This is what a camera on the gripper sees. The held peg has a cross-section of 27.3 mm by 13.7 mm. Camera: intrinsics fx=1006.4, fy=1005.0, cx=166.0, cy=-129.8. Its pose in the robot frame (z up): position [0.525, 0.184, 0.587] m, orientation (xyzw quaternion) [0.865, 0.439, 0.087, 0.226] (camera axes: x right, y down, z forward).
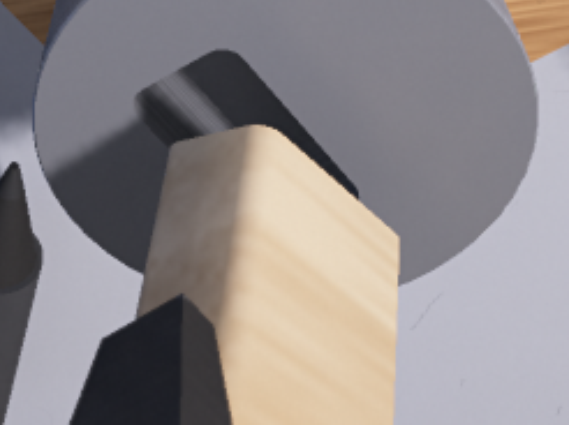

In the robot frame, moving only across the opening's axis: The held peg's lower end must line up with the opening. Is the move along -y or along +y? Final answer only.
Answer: -y

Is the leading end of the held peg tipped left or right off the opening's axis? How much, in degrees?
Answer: right, 10°

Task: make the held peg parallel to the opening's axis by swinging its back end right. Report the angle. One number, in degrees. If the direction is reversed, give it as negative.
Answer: 10

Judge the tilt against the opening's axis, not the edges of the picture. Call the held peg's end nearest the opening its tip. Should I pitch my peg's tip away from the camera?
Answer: Yes.

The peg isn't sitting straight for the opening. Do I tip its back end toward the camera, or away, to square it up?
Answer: Toward

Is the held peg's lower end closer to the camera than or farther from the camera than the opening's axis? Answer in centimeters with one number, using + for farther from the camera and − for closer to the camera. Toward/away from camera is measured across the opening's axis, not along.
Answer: 0.16

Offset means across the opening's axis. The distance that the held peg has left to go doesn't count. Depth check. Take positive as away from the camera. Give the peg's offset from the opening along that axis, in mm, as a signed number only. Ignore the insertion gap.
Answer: +1.6

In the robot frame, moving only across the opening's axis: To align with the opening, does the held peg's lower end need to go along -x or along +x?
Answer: -x

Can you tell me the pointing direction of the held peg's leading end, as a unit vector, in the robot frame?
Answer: [-0.16, 0.30, -0.94]

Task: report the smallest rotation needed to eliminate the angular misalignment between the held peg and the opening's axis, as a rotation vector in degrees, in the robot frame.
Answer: [-18, -10, 0]
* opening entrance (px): [248, 151]
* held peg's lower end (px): [287, 196]
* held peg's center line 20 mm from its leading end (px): [264, 392]
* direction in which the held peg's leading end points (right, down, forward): [0.19, -0.71, 0.68]
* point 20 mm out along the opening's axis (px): [253, 302]
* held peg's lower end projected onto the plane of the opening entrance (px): [284, 161]
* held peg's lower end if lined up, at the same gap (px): [249, 186]
